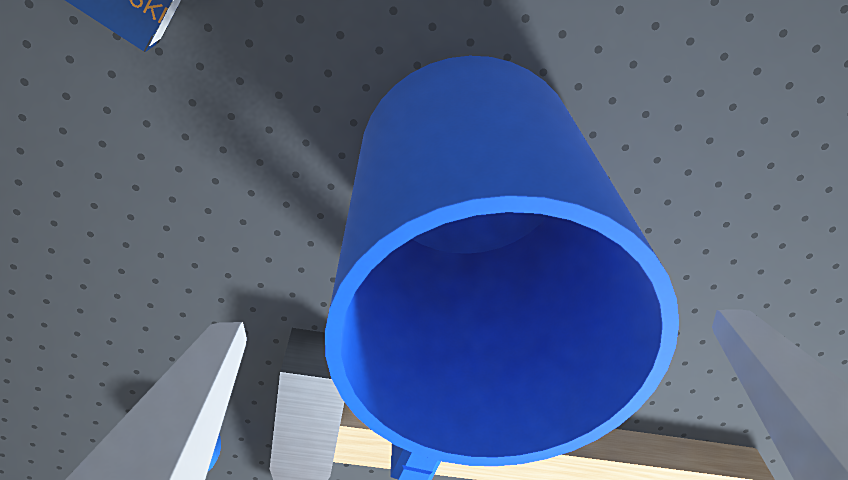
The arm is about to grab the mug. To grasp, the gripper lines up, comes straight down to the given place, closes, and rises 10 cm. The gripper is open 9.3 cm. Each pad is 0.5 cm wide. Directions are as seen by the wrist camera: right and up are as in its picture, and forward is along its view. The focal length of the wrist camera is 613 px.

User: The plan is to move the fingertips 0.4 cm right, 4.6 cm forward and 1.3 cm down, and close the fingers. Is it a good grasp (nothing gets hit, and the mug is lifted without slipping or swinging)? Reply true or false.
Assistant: true

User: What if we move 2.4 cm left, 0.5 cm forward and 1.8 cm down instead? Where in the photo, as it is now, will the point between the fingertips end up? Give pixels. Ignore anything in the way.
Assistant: [361, 408]

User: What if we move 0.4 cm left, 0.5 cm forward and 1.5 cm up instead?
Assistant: [458, 248]
